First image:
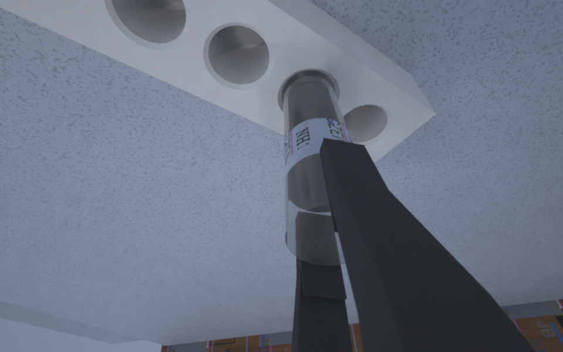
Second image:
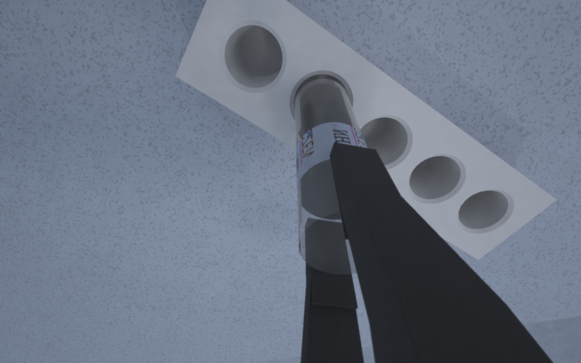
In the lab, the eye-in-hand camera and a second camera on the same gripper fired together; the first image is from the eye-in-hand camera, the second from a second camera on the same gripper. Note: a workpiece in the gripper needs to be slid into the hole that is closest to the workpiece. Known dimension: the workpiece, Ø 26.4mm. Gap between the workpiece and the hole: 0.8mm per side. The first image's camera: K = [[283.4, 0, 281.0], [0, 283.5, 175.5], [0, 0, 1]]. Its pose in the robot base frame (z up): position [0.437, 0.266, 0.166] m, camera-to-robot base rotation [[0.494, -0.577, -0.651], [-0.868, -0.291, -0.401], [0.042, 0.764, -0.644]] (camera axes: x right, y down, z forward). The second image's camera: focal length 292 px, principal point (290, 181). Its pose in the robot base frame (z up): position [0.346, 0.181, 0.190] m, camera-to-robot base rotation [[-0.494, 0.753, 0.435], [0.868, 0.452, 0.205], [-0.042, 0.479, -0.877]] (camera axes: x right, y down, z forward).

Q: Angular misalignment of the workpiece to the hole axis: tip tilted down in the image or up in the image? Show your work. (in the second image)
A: Tip at (321, 104)
50 mm back along its center line: (332, 163)
If it were straight, that would be at (328, 140)
The difference has a component of 24.1 px down in the image
At about 2.62 px/mm, that's 24.1 / 2.62 = 9.2 mm
Its rear end leans asin(9.2 / 50) = 11° that way, so its tip points up in the image
Answer: Up
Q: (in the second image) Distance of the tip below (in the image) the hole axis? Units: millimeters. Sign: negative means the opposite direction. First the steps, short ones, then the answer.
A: Tip at (321, 104), hole at (321, 103)
Gap along the axis ≈ 2.5 mm
Pushed straight in, it lands at (321, 103)
Its miss has a component of 0.8 px up in the image
Scale that way ≈ 2.0 px/mm
Offset = 0.8 / 2.0 = 0.4 mm
Answer: -0.4
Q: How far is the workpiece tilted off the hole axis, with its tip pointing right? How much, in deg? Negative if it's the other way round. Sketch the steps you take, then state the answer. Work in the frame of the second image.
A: Tip at (321, 104)
50 mm back along its center line: (332, 163)
If it were straight, that would be at (328, 140)
The difference has a component of 5.9 px right
At about 2.83 px/mm, that's 5.9 / 2.83 = 2.1 mm
Its rear end leans asin(2.1 / 50) = 2° that way, so its tip points left
Answer: -2
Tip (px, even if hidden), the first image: (309, 100)
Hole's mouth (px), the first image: (308, 97)
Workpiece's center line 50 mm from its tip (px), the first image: (319, 157)
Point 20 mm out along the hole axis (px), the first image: (313, 122)
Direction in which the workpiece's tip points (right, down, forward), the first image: [0.00, -0.63, 0.77]
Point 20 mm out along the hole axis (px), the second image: (323, 115)
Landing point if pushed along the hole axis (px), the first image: (308, 97)
